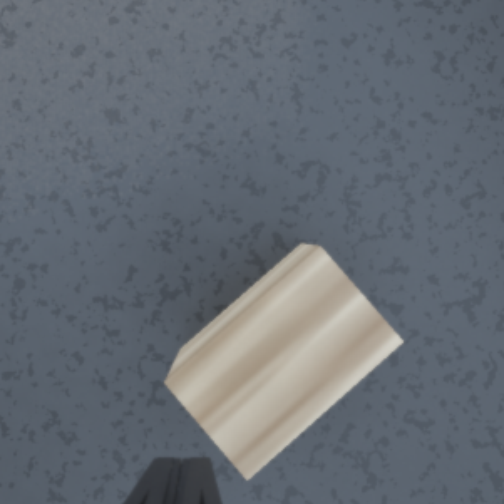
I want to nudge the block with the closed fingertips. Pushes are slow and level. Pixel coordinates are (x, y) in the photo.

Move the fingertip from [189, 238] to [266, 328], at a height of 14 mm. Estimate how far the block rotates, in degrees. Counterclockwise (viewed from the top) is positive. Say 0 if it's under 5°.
0
